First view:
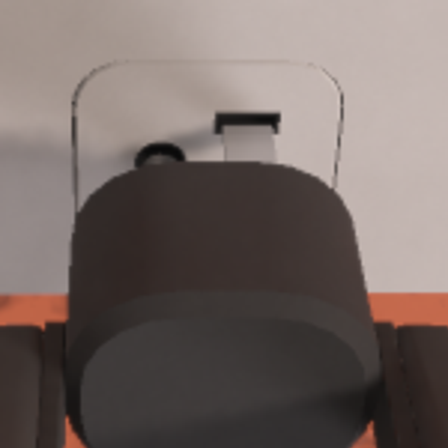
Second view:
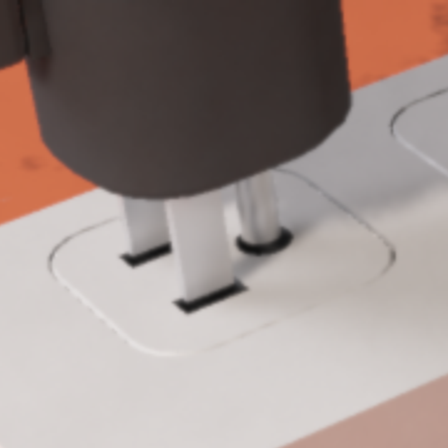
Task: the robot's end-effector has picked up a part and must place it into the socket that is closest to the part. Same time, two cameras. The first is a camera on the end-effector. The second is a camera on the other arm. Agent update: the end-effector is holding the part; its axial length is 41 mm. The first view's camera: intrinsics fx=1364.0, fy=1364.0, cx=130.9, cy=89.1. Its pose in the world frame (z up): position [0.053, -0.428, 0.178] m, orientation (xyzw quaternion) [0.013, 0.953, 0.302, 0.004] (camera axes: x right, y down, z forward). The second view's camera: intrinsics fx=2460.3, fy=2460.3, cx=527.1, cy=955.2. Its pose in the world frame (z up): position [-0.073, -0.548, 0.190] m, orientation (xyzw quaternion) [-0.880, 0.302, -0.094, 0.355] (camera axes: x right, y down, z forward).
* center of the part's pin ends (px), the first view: (205, 166)
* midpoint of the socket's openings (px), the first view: (205, 162)
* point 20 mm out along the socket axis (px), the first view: (213, 266)
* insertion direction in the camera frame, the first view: [0.00, -0.58, 0.82]
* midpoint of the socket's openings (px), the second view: (221, 257)
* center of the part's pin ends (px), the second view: (218, 254)
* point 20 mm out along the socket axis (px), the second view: (196, 97)
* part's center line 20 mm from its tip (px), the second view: (193, 93)
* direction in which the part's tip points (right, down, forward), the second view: [0.05, 0.68, 0.73]
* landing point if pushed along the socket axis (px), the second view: (218, 255)
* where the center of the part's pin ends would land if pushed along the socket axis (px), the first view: (205, 165)
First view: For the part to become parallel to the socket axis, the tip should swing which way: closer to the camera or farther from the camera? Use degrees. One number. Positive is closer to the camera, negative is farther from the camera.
0
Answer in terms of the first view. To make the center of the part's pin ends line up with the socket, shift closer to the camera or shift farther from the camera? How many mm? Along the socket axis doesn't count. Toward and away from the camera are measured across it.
0.5 mm closer
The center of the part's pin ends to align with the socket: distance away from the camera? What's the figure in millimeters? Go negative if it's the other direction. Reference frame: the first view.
-0.5
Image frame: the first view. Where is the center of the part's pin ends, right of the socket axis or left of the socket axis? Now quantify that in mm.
0.0 mm
